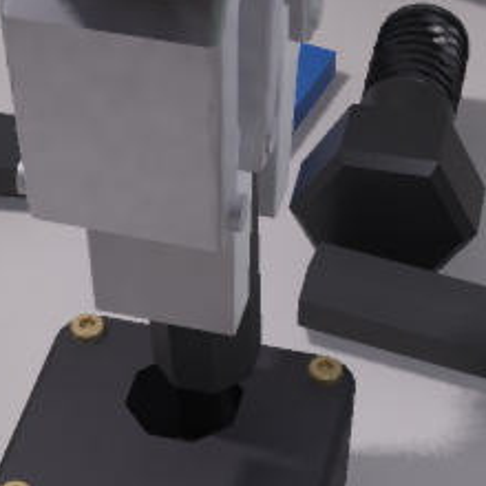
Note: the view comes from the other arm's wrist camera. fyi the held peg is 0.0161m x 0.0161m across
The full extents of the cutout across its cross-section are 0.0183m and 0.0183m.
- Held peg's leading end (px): (207, 351)
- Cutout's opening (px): (184, 397)
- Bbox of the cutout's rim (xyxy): [126, 355, 242, 441]
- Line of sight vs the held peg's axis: 41°
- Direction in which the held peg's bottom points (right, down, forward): [0.06, 0.57, 0.82]
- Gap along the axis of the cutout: 1.05 cm
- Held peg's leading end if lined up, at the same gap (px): (183, 352)
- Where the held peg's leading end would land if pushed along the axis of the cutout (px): (208, 396)

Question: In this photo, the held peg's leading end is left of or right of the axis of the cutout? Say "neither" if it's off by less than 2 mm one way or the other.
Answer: Right

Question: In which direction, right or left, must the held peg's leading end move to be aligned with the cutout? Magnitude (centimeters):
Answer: Left, 0.39 cm

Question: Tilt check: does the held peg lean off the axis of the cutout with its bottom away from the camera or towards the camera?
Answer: Away

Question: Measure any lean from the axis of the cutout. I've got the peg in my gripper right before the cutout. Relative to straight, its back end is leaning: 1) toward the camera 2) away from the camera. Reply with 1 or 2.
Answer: 1
